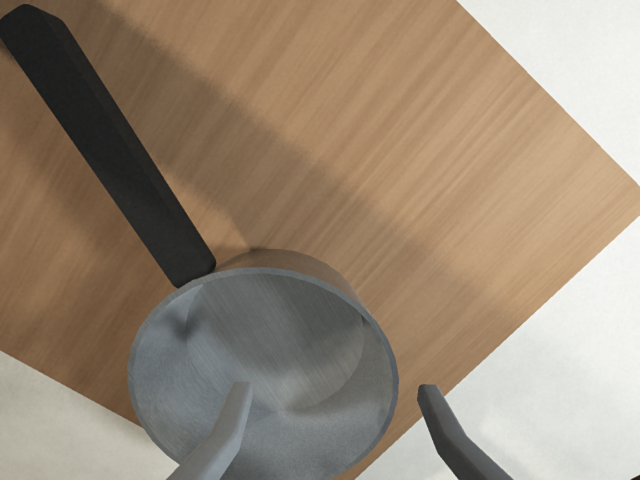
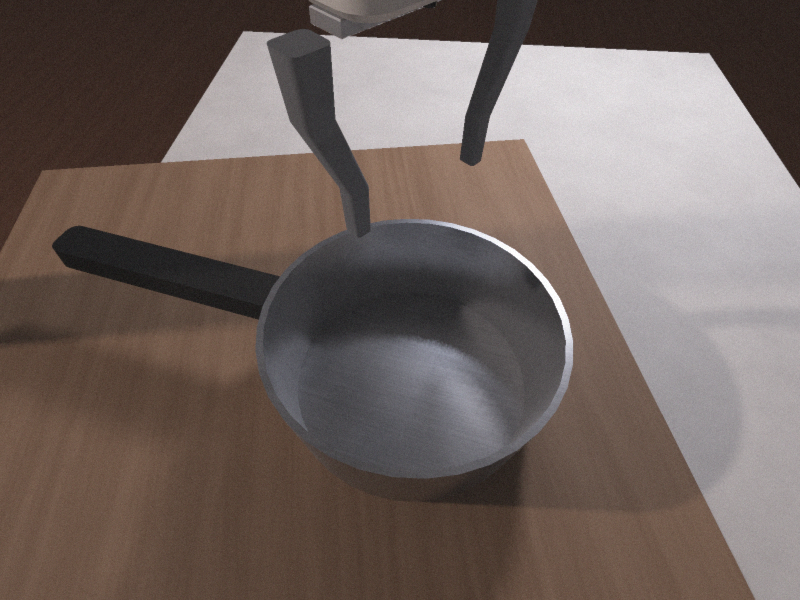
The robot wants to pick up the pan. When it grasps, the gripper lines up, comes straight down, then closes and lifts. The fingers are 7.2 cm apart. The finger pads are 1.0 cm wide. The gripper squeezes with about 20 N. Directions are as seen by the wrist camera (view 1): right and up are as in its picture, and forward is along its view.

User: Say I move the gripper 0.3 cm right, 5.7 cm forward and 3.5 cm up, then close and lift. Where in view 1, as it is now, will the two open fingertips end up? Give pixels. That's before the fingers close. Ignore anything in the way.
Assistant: (276, 290) and (394, 292)

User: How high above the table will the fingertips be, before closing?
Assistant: 3.3 cm

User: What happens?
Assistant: It swings in the fingers, since they grip too far from its center of mass.

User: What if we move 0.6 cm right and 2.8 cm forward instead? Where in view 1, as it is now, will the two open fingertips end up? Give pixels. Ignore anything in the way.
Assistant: (274, 366) and (412, 368)

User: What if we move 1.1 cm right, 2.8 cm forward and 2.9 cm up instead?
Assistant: (284, 311) and (423, 313)

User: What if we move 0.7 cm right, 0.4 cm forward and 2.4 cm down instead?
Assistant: (269, 441) and (429, 443)

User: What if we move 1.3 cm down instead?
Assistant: (252, 420) and (417, 422)

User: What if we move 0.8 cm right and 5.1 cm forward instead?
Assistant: (283, 351) and (405, 353)

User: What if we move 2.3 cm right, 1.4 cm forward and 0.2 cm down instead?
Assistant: (307, 383) and (458, 385)

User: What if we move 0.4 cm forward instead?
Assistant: (254, 387) and (415, 389)

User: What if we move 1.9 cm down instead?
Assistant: (252, 434) and (417, 436)
